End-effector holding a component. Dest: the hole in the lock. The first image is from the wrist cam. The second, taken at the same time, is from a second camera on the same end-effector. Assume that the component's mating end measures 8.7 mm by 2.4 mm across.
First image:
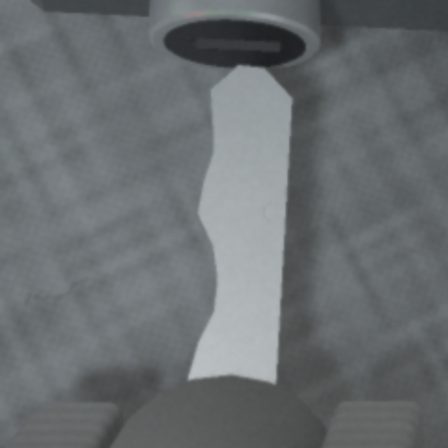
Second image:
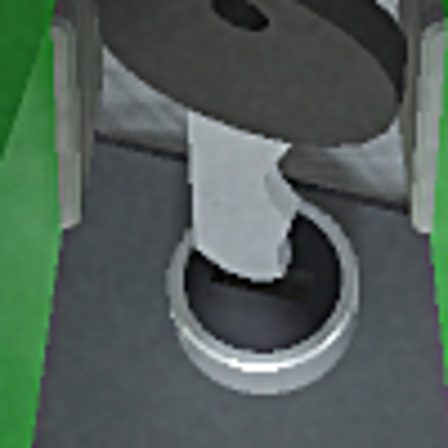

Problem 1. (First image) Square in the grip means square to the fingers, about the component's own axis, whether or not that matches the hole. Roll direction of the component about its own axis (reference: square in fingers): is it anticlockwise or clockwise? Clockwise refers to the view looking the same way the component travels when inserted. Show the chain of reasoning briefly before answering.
Across its leading end, its midline runs from (237, 69) to (263, 72)
Square in the fingers, that would run from (238, 70) to (262, 70)
So it's rolled about 19° clockwise
So: Clockwise
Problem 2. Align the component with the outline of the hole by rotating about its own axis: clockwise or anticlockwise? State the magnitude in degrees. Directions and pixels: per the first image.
5° anticlockwise
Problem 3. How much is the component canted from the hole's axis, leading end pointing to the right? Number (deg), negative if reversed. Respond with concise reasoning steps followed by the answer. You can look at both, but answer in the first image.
Leading end at (250, 70)
30 mm back along its center line: (231, 352)
If it were straight, that would be at (246, 352)
The difference has a component of 14.9 px to the left
At about 10.31 px/mm, that's 14.9 / 10.31 = 1.4 mm
Its back end leans asin(1.4 / 30) = 3° that way, so its leading end points to the right
So: 3
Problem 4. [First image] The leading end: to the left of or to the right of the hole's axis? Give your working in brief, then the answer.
Leading end at (250, 70), hole at (235, 44)
Gap along the axis ≈ 2.9 mm
Pushed straight in, it lands at (250, 45)
Its miss has a component of 14.9 px to the right
Scale that way ≈ 9.75 px/mm
Offset = 14.9 / 9.75 = 1.5 mm
So: Right
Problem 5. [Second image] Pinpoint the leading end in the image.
(245, 263)
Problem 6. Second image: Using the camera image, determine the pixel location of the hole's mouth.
(262, 278)
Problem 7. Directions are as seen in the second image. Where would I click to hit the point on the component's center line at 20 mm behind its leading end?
(246, 177)
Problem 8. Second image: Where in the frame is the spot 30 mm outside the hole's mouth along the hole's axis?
(250, 139)
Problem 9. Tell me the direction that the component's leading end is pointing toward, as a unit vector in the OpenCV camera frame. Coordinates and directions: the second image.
[0.00, 0.50, 0.87]
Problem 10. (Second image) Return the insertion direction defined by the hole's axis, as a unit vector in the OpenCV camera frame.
[0.05, 0.51, 0.86]
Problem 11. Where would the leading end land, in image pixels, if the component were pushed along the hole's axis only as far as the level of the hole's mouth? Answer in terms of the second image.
(246, 275)
